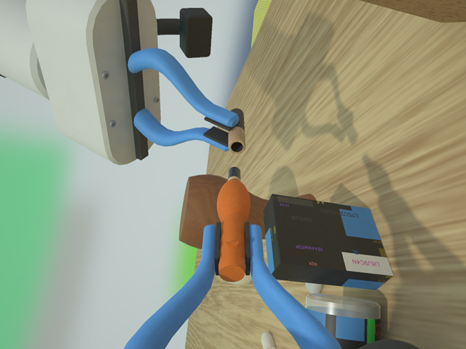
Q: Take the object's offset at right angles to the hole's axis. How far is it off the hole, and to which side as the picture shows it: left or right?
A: 1 mm to the left

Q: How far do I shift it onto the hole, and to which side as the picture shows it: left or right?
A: 1 mm to the right

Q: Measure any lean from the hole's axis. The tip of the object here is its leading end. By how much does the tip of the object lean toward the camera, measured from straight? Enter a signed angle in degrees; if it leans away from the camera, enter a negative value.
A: -3.0°

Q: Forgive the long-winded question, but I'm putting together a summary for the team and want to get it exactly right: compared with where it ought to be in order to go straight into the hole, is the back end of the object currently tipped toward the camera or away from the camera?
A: Toward

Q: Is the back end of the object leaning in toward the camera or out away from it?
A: toward
